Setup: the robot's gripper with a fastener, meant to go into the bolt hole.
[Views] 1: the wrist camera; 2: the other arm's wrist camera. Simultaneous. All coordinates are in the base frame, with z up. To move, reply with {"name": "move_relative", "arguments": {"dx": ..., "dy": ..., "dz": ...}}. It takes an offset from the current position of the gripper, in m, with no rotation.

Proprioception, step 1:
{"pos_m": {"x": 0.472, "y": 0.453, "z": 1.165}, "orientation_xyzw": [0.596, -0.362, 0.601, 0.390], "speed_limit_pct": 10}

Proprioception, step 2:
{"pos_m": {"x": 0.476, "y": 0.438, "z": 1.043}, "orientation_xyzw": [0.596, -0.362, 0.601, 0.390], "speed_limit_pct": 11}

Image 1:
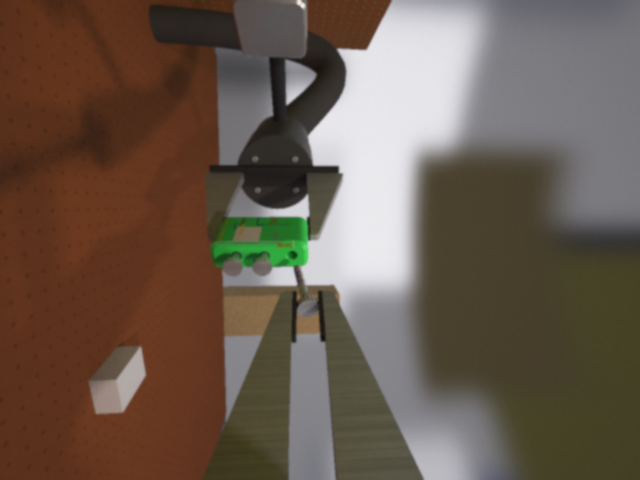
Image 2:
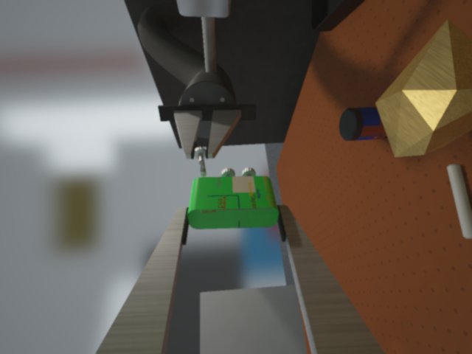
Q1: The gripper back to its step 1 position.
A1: {"name": "move_relative", "arguments": {"dx": -0.004, "dy": 0.015, "dz": 0.122}}

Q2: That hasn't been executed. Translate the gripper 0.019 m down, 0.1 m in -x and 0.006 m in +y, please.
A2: {"name": "move_relative", "arguments": {"dx": -0.100, "dy": 0.006, "dz": -0.019}}

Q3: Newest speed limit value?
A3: 11%
